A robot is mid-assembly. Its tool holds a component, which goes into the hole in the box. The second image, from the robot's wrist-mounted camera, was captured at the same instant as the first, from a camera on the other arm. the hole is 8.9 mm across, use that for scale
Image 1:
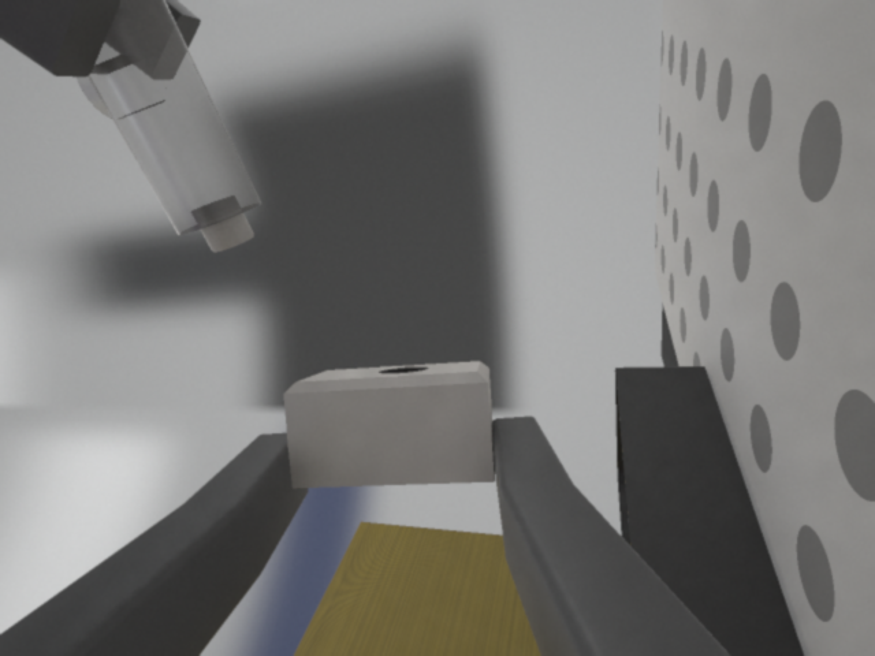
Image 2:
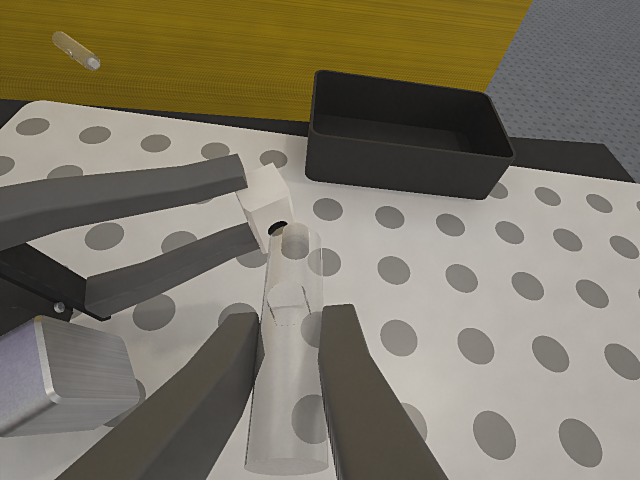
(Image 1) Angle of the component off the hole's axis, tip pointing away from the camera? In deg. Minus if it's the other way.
20
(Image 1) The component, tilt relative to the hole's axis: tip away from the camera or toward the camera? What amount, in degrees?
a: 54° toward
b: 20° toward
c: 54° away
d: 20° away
d
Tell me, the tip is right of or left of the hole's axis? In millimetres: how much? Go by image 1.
30 mm left
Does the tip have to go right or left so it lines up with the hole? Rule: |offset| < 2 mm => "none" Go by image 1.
Right
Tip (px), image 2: [295, 231]
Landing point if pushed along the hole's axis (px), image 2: [264, 177]
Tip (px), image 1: [234, 243]
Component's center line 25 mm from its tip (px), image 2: [293, 296]
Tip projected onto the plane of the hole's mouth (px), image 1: [246, 378]
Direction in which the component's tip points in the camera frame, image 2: [-0.02, -0.73, 0.68]
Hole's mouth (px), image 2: [278, 228]
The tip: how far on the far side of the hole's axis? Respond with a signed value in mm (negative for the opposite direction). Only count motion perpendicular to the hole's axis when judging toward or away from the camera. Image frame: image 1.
12
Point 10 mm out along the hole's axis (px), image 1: [399, 317]
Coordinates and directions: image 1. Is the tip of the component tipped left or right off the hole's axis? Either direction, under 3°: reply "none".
Right
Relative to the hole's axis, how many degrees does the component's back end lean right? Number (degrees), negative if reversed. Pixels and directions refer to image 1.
-19
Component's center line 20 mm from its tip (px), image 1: [179, 139]
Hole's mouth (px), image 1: [403, 370]
